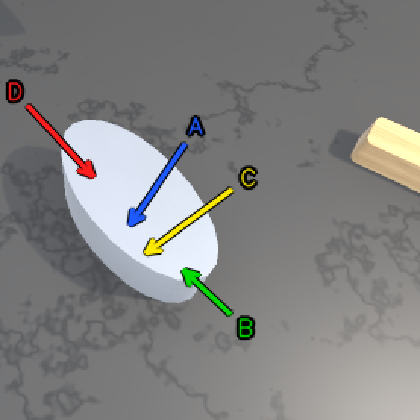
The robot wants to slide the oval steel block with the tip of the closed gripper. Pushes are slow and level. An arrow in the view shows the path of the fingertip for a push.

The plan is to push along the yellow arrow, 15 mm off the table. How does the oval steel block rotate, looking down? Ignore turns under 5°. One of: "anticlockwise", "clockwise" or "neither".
clockwise
